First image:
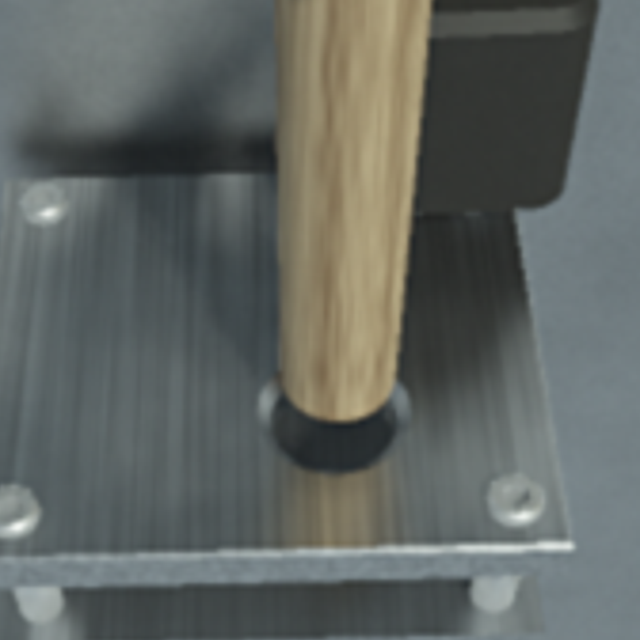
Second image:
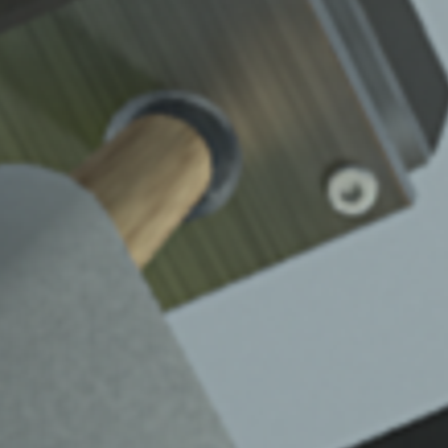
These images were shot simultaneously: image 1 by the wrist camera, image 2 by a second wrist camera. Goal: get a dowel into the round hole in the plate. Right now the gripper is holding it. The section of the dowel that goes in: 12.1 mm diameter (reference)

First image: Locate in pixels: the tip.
[337, 375]

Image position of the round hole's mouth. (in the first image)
[334, 412]

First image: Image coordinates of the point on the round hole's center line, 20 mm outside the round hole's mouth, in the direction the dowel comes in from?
[338, 287]

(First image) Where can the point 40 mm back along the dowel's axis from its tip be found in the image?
[349, 67]

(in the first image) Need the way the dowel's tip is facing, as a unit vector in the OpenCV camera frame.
[0.02, 0.54, 0.84]

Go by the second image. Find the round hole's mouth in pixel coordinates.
[172, 156]

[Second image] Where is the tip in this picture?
[159, 164]

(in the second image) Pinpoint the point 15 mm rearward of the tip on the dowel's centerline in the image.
[120, 204]

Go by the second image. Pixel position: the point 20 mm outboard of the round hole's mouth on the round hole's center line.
[122, 208]

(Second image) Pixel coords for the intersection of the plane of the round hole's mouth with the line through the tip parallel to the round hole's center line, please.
[172, 151]

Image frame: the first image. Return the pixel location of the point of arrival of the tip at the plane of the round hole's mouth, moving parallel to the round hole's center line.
[336, 407]

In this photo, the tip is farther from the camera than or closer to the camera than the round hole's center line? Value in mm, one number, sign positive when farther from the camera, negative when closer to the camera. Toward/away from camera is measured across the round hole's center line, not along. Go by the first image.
0.7
